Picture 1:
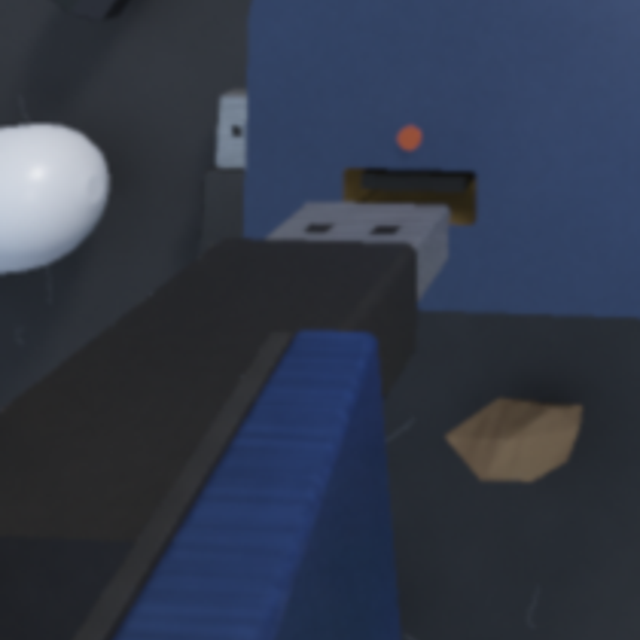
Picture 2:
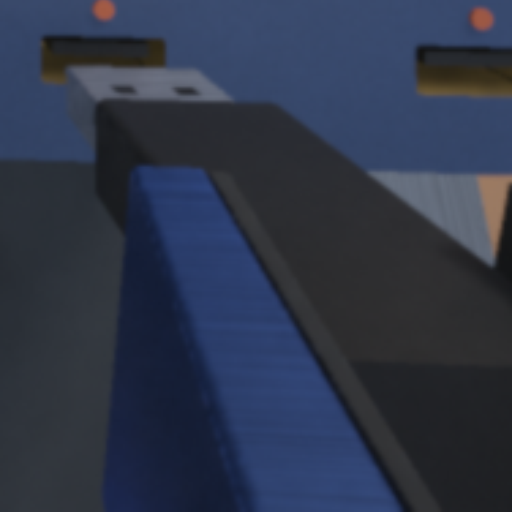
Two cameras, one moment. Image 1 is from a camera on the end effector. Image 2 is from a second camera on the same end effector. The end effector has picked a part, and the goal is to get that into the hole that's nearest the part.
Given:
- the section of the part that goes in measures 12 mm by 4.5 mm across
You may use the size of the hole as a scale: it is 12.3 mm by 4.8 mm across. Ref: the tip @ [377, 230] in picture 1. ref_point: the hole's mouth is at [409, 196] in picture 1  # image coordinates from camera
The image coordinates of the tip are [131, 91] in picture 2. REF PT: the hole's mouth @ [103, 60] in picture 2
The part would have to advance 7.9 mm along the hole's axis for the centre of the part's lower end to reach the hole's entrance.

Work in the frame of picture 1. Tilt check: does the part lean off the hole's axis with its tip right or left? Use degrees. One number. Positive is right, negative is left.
-1
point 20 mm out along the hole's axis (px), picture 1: [315, 294]
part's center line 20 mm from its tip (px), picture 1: [266, 350]
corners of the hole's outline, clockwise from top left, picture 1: [343, 167], [477, 170], [476, 225], [341, 221]
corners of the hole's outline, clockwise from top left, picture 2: [41, 34], [165, 38], [166, 87], [41, 83]
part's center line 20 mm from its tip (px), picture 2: [233, 198]
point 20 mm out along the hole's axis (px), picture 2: [185, 148]
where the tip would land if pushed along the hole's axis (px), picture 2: [103, 61]
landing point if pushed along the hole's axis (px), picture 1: [409, 197]
